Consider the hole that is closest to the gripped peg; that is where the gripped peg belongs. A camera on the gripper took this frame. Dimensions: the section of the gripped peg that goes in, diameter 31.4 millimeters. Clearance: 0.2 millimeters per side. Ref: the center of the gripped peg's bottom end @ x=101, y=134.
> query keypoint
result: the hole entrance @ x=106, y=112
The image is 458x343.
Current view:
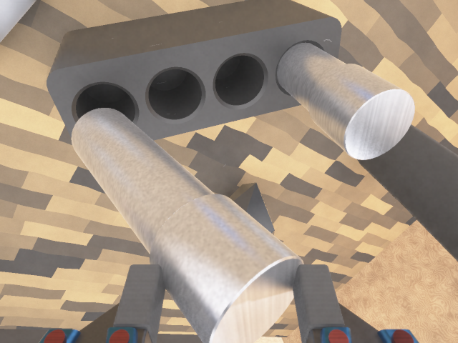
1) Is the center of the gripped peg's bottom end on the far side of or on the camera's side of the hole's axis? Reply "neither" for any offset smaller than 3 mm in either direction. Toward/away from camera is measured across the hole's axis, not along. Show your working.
Tip at x=101, y=134, hole at x=106, y=112
Gap along the axis ≈ 17.7 mm
Pushed straight in, it lands at x=102, y=119
Its miss has a component of 7.4 px away from the camera
Scale that way ≈ 1.58 px/mm
Offset = 7.4 / 1.58 = 4.7 mm
=> Far side
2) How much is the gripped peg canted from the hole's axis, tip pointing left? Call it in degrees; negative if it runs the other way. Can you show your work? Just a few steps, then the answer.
Tip at x=101, y=134
50 mm back along its center line: x=143, y=180
If it were straight, that would be at x=100, y=195
The difference has a component of 43.1 px right
At about 2.5 px/mm, that's 43.1 / 2.5 = 17.2 mm
Its back end leans asin(17.2 / 50) = 20° that way, so its tip points left
=> 20
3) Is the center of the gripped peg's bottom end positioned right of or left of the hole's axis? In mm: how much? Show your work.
Tip at x=101, y=134, hole at x=106, y=112
Gap along the axis ≈ 17.7 mm
Pushed straight in, it lands at x=102, y=119
Its miss has a component of 4.3 px left
Scale that way ≈ 1.89 px/mm
Offset = 4.3 / 1.89 = 2.3 mm
=> Left, 2.3 mm
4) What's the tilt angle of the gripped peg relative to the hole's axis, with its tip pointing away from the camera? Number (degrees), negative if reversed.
6
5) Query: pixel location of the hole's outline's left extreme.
x=75, y=110
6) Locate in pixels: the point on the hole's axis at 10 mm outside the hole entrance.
x=106, y=120
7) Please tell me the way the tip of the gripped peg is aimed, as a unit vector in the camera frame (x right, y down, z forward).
[-0.62, -0.47, 0.63]
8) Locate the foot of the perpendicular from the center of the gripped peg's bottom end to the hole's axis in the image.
x=106, y=127
